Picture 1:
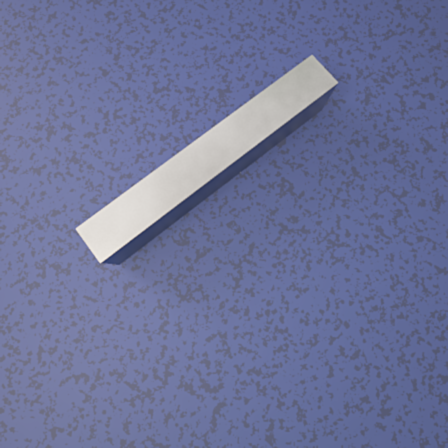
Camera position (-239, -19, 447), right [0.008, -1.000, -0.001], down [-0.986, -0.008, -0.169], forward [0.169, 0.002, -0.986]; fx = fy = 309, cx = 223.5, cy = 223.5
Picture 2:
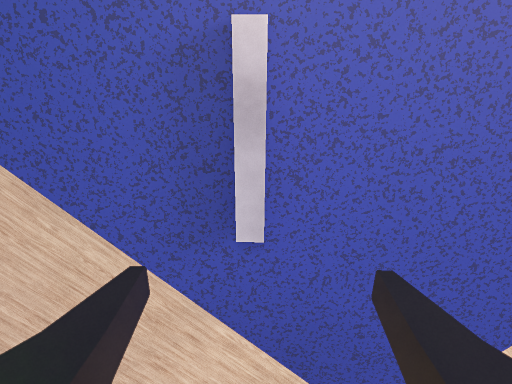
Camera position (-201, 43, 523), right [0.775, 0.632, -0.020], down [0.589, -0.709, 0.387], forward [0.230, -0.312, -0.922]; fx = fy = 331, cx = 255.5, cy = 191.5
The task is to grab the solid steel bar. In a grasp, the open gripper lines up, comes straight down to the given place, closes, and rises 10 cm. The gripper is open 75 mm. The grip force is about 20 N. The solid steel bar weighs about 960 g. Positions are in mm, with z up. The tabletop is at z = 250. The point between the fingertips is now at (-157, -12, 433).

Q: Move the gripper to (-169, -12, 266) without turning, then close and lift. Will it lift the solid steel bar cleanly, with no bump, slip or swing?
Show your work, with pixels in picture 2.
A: Open fingertips: (203, 139) and (298, 140)
Their height above the table: 16 mm
Way in: clear.
The fingers overlap it by 14 mm from their tips.
Width at the pads: 23 mm
Once gripped, the pads press on it head-on.
Weight: about 960 g
Center of mass: (250, 138), 1 mm horizontally from the middle of where it's gripped
The pads can hold that.
Answer: Yes

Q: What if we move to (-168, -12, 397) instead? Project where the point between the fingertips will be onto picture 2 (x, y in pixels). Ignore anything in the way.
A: (240, 214)

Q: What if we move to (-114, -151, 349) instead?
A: (186, 359)

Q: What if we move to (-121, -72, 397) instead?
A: (240, 348)

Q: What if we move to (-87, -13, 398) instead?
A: (373, 315)

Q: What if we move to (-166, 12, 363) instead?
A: (278, 153)

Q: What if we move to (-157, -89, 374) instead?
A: (175, 300)

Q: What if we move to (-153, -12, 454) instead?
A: (271, 338)
